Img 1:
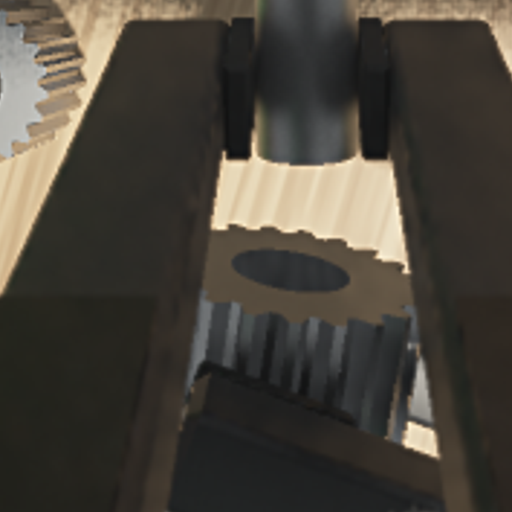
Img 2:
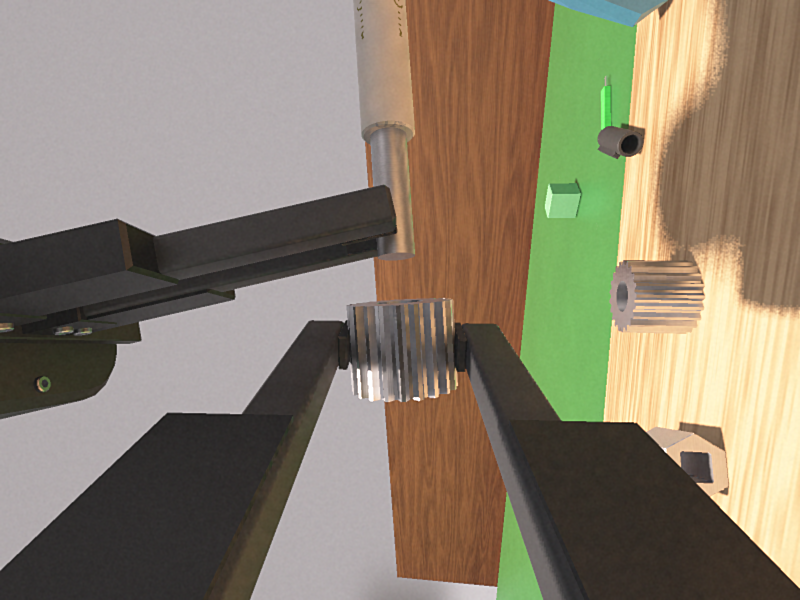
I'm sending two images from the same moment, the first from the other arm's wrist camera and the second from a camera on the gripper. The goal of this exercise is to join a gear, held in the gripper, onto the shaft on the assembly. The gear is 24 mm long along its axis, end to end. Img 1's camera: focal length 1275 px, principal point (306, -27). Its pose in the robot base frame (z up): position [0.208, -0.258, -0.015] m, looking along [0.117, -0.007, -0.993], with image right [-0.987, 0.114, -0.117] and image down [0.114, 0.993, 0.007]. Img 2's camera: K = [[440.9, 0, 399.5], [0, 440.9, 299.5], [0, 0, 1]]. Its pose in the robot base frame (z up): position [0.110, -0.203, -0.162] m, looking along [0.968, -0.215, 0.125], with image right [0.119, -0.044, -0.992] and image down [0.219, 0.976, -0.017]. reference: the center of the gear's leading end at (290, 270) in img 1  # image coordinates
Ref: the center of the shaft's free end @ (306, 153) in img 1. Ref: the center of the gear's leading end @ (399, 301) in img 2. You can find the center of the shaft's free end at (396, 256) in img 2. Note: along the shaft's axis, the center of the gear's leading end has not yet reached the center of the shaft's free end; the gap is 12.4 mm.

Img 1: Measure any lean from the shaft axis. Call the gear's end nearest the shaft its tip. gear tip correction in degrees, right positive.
-8.8
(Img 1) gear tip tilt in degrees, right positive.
8.8
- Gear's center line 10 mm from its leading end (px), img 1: (276, 361)
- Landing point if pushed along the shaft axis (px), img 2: (396, 257)
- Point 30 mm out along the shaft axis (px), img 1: (306, 432)
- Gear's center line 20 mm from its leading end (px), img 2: (404, 373)
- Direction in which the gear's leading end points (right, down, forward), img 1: [0.15, -0.98, -0.10]
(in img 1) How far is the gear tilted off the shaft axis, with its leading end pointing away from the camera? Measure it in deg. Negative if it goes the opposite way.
0.3
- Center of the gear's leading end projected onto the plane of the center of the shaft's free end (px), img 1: (290, 153)
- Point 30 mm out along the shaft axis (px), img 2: (403, 366)
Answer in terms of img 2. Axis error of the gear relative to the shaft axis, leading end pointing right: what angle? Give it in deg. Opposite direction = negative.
0.4
